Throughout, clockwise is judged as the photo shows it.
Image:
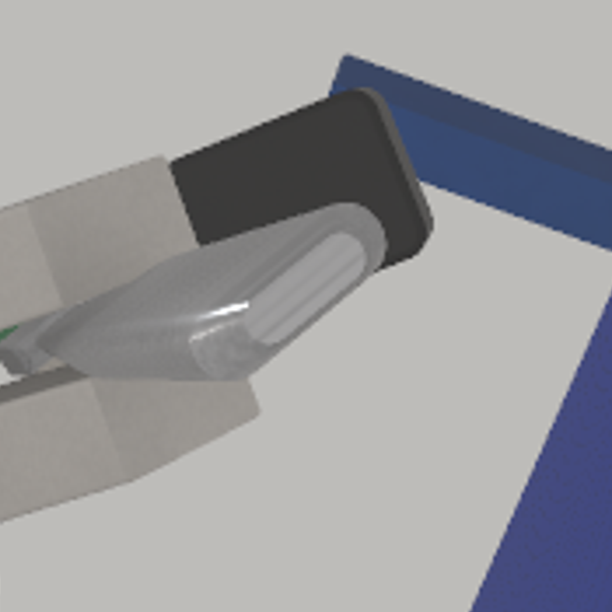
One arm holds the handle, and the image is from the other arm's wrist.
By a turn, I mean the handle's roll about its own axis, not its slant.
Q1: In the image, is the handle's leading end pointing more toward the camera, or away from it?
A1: Toward
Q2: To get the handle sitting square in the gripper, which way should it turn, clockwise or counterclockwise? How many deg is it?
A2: Clockwise, 17°
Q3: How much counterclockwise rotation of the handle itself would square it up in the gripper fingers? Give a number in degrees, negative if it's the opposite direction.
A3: -17
